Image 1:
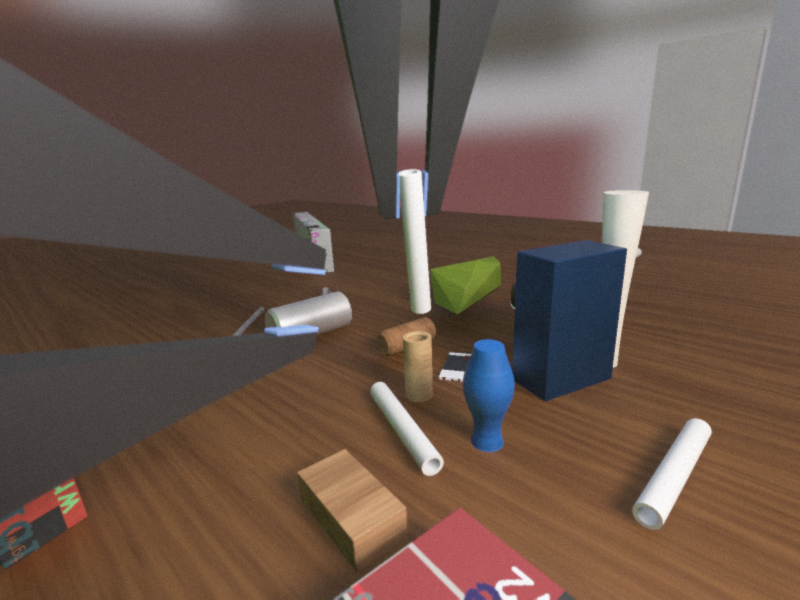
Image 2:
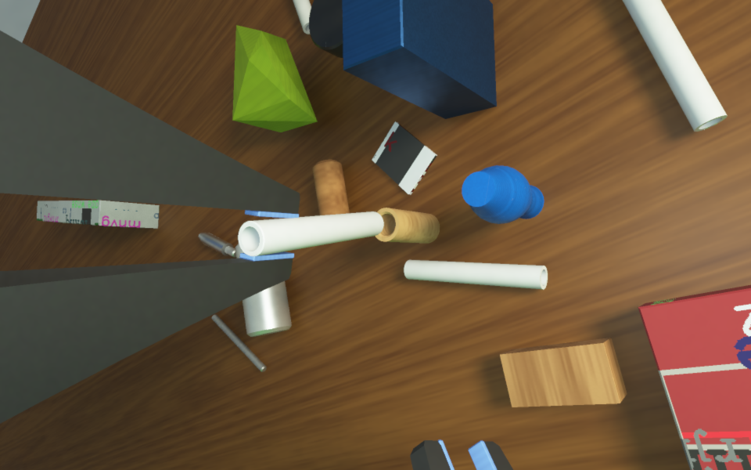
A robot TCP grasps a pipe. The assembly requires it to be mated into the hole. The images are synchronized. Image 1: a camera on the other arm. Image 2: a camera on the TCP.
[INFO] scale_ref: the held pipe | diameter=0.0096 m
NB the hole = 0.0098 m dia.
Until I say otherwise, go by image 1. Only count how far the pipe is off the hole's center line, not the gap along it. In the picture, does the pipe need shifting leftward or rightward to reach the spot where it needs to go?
It needs shifting leftward.
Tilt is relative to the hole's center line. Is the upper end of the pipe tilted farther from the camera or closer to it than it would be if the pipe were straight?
closer
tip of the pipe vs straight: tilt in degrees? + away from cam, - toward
+11°
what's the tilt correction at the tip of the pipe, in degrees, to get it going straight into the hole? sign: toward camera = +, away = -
+11°
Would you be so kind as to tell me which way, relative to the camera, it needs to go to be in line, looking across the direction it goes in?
Away from the camera
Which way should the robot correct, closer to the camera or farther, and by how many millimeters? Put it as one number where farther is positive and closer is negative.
+7.5 mm
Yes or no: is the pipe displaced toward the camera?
Yes
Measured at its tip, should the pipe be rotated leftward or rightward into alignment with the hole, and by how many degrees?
Leftward, 3°
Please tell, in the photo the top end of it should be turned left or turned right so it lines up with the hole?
right
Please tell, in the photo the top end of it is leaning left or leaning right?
left
